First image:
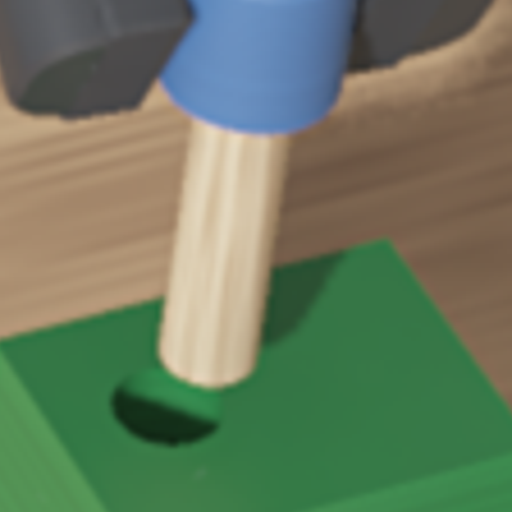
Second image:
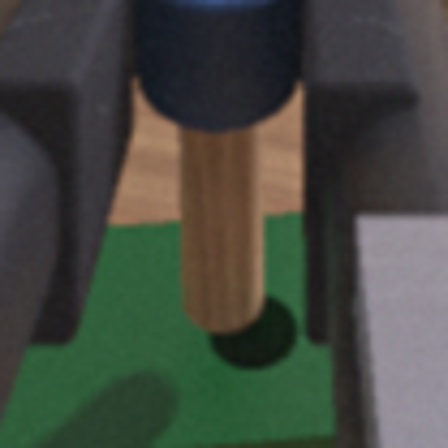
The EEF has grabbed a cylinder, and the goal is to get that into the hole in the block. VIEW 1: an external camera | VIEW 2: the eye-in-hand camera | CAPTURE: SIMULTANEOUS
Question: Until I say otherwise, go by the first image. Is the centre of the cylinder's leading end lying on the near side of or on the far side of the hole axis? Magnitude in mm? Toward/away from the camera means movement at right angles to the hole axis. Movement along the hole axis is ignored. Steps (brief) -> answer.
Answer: The first image: leading end at [207, 355], hole at [167, 407]
The second image: leading end at [222, 301], hole at [253, 330]
Let g be the gap along the axis, d the offset away from the first image's camera, and s the offset to the right in the first image
s ≈ 2.7 mm
In the first image it looks 4.8 mm out along the axis: 0.73 g + 0.69 d = 4.8
In the second image it looks 2.9 mm out along the axis: 0.61 g - 0.7 d + 0.37 s = 2.9
Solving: g = 5.0 mm, d = 1.7 mm
=> far side, 1.7 mm
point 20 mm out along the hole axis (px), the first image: [192, 233]
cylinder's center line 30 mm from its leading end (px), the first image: [247, 90]
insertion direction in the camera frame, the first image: [-0.21, 0.74, 0.63]
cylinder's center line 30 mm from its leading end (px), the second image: [219, 87]
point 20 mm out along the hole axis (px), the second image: [253, 197]
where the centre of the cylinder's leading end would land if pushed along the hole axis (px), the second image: [222, 333]
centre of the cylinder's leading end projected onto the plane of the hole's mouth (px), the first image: [201, 398]
